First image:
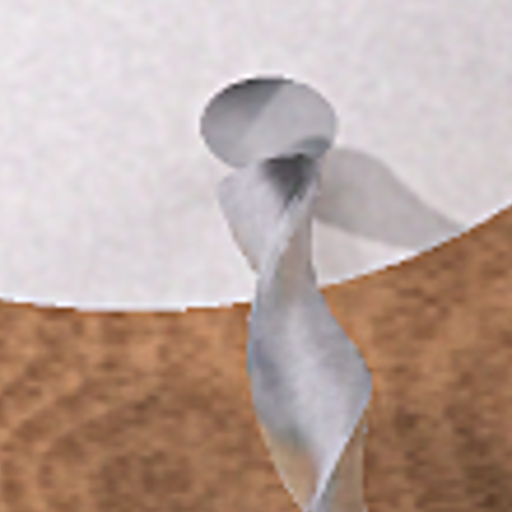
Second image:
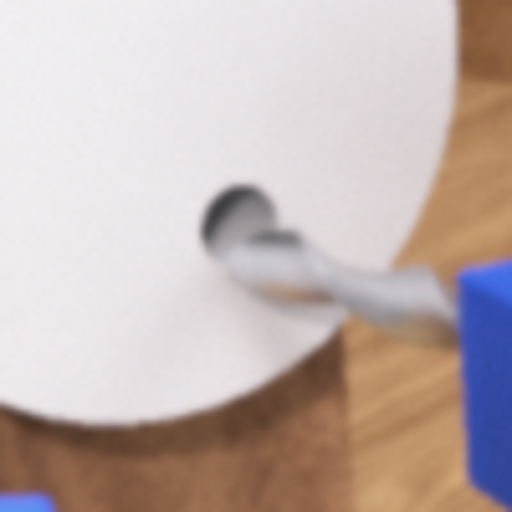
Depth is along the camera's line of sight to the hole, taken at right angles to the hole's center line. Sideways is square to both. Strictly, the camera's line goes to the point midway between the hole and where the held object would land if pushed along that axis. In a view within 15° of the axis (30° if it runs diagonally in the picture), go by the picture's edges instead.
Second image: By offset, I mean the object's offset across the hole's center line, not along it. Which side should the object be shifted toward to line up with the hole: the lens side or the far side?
the lens side

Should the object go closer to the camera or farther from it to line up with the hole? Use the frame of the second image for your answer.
Closer

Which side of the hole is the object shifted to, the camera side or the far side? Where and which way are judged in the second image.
The far side, 1.2 mm.

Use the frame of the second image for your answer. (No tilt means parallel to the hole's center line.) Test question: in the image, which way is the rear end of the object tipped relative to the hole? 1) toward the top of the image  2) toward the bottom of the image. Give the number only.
1

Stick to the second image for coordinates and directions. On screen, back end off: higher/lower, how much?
Higher, 5°

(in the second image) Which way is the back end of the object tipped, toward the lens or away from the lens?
Away from the lens

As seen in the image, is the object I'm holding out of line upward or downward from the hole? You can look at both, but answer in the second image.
downward

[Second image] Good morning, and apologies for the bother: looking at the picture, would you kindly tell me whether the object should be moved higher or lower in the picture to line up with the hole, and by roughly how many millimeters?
Higher, by 2.0 mm

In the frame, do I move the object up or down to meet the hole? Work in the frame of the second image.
up
